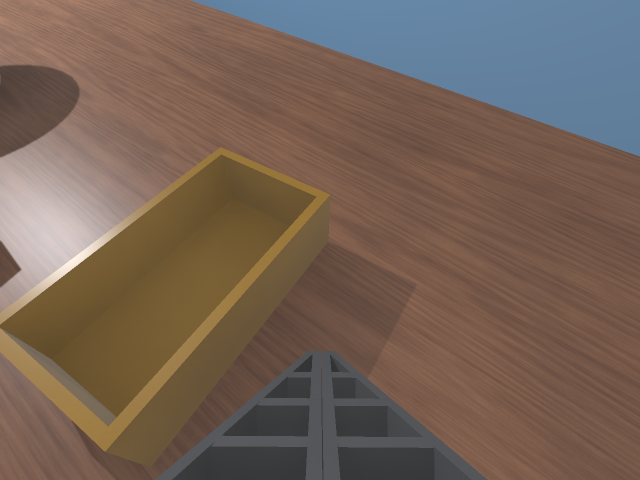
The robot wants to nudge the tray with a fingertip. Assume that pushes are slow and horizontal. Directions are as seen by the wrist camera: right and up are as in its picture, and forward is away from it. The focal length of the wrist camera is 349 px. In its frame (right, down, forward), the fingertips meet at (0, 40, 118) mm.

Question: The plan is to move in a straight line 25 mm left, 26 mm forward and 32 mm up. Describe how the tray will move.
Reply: It slides, and turns counterclockwise by about 10° (seen from above).
